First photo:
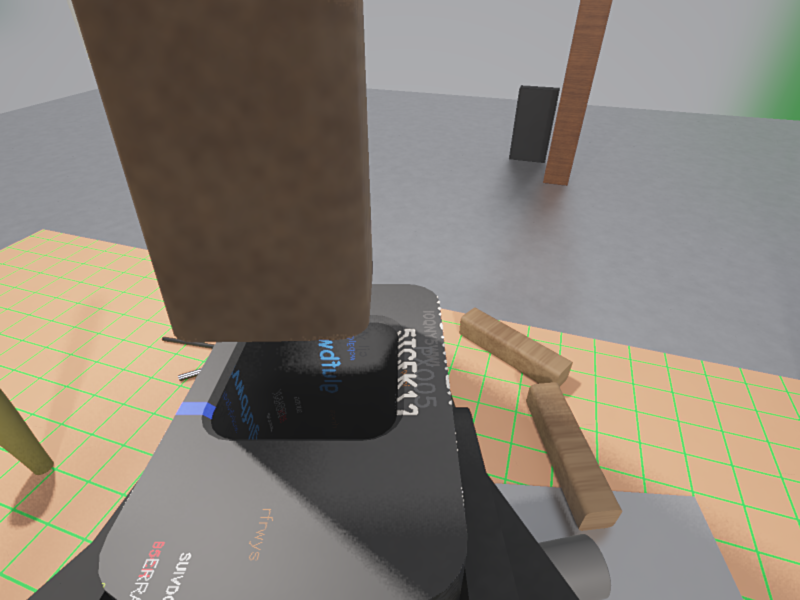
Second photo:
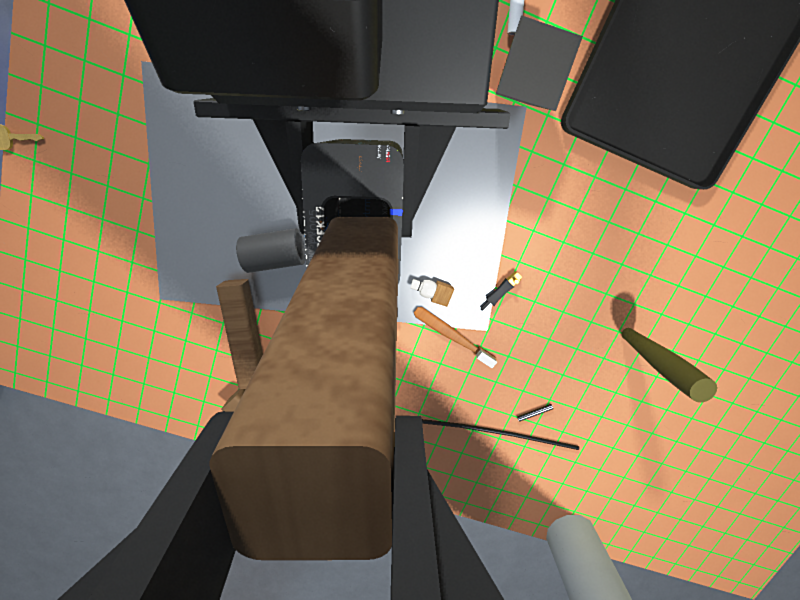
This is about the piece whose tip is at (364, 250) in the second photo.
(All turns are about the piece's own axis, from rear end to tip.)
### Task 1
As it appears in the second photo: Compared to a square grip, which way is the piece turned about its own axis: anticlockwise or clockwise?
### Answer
Anticlockwise
